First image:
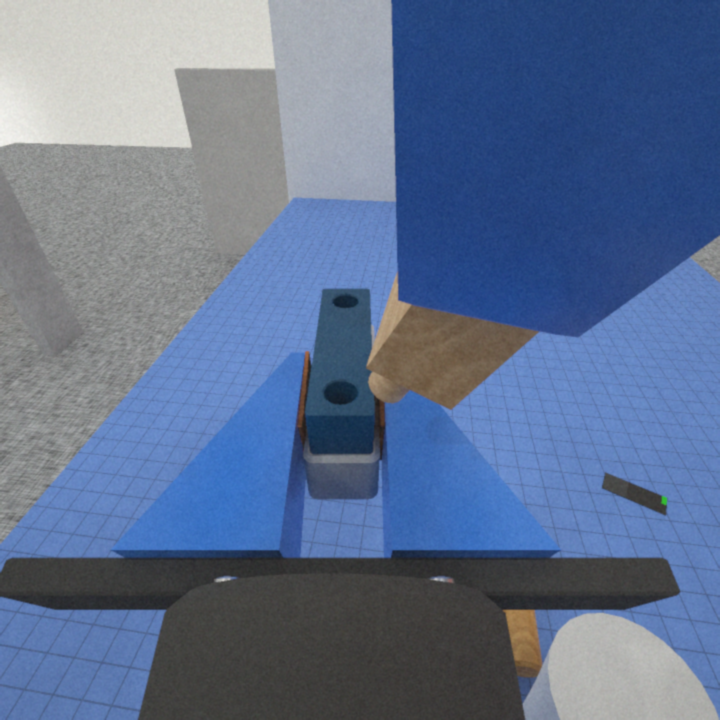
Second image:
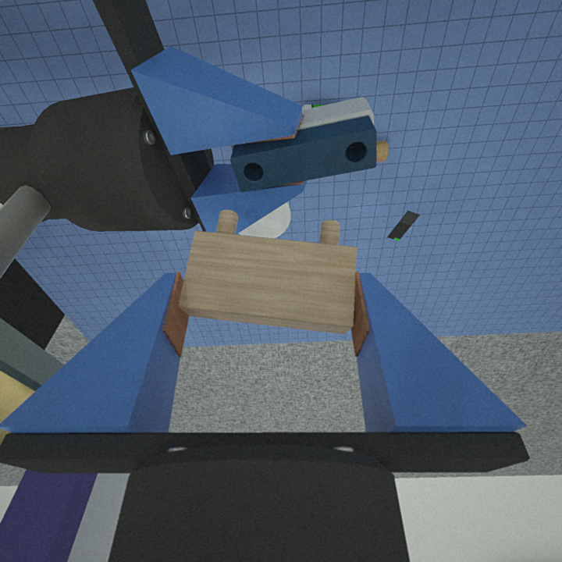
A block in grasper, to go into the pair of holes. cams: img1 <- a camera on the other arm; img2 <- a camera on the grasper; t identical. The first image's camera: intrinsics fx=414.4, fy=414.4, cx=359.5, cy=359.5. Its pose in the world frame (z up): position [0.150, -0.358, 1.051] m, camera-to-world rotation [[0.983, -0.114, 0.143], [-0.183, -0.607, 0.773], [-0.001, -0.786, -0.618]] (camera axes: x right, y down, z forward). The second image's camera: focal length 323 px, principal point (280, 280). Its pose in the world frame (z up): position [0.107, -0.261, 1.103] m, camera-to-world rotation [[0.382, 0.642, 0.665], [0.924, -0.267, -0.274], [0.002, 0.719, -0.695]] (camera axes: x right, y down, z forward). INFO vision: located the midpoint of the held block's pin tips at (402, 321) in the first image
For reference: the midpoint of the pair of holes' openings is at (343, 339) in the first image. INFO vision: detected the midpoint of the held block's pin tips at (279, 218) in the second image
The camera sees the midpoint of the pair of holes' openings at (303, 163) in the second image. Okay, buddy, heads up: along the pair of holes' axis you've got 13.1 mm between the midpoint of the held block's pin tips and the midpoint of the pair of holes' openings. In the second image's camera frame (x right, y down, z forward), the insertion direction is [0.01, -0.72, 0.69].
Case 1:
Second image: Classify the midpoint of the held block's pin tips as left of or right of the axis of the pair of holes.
left
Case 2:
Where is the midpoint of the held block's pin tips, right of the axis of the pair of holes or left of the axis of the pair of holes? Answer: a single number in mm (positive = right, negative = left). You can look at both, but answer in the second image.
-9.2
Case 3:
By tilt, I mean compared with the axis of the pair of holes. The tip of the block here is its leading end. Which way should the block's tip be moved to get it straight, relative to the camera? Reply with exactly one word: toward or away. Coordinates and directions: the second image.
away
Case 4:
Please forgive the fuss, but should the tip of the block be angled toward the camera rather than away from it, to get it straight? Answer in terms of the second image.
No
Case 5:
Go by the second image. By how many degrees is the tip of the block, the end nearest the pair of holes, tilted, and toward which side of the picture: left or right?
7° to the right
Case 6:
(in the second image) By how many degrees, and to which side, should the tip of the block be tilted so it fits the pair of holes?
7° to the left
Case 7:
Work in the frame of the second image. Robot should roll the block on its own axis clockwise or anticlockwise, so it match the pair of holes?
anticlockwise
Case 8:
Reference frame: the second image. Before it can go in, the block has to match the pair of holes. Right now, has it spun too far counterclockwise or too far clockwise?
clockwise
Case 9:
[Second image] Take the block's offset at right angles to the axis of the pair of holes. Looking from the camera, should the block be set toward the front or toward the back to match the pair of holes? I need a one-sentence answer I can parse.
It should be set toward the front.
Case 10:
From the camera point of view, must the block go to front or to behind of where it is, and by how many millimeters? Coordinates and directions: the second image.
To front, 14.8 mm
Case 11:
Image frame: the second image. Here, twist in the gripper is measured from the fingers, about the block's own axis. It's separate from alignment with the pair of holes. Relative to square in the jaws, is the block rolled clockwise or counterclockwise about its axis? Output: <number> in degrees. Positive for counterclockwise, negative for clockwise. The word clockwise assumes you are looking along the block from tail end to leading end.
1
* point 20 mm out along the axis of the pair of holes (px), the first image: (341, 266)
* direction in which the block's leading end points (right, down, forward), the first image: [-0.39, 0.58, 0.72]
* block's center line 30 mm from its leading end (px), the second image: (268, 296)
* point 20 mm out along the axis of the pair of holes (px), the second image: (305, 192)
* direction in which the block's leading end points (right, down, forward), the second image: [0.12, -0.94, 0.31]
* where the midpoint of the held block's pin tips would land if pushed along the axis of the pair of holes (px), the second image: (280, 199)
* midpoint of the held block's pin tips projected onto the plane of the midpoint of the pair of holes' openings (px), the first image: (399, 369)
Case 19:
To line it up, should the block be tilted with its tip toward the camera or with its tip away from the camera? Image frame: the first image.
Tilt it 11° with its tip toward the camera.
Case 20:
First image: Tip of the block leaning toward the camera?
No
